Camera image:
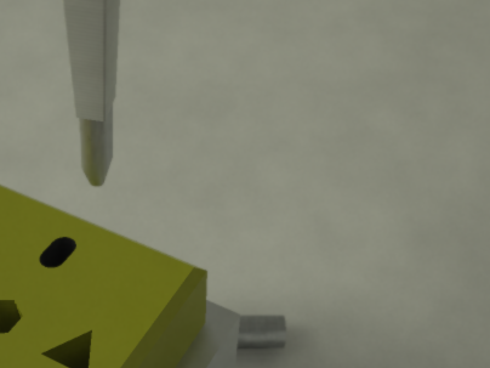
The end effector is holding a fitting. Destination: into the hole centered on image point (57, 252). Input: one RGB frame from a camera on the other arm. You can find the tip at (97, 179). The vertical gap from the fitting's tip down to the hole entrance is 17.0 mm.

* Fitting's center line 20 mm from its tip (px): (94, 53)
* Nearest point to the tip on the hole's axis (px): (39, 178)
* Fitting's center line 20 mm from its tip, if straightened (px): (79, 59)
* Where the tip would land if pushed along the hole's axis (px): (109, 252)
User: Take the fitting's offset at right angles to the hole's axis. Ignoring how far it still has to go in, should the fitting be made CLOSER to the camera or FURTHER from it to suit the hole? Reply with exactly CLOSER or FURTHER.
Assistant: FURTHER
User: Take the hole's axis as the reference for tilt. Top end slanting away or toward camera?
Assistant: away
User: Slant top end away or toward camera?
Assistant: toward
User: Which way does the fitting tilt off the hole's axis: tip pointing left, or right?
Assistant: Left
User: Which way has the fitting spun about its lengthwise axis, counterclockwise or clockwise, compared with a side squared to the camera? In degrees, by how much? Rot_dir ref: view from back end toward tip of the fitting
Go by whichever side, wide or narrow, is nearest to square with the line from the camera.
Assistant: Clockwise, 14°
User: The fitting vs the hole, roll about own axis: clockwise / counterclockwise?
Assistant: Counterclockwise
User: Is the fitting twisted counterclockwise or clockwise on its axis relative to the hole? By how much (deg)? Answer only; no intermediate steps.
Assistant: Counterclockwise, 22°
